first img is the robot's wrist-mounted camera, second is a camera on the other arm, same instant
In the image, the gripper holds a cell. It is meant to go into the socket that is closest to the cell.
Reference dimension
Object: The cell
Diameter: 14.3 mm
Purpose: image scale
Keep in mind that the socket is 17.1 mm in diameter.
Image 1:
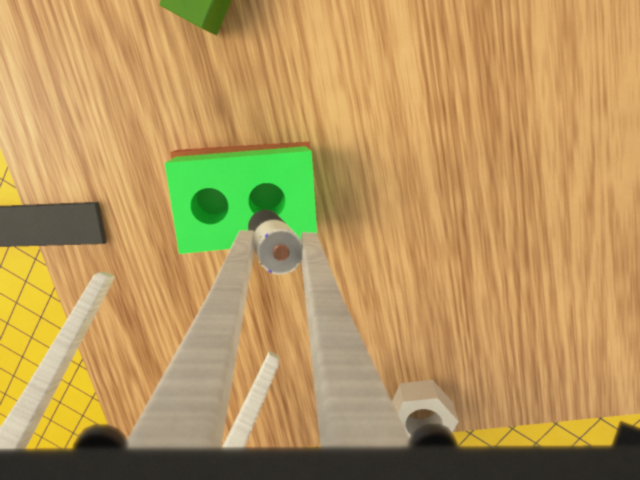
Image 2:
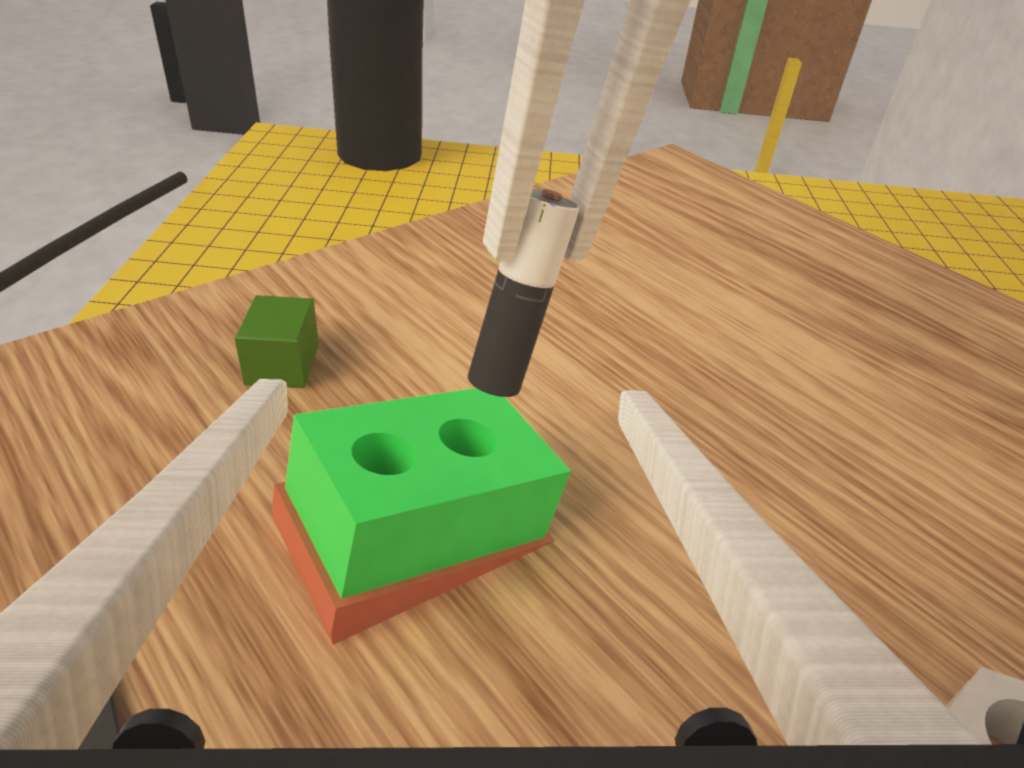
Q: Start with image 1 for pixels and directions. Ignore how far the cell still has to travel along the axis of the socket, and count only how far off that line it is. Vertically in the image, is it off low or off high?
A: Low
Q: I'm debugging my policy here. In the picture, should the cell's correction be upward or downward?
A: Upward
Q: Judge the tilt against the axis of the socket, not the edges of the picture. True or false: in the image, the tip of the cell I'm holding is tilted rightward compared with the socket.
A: False
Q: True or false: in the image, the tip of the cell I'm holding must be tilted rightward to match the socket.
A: True
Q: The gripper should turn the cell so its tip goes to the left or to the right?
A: So the tip goes to the right.
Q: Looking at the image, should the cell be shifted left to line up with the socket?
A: No
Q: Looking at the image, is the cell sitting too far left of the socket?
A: Yes
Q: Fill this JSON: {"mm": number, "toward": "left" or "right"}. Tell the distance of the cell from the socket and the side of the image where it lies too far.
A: {"mm": 1.3, "toward": "left"}
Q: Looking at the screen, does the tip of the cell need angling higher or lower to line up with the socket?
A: Higher
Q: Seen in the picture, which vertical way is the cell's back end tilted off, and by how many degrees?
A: Up, 6°
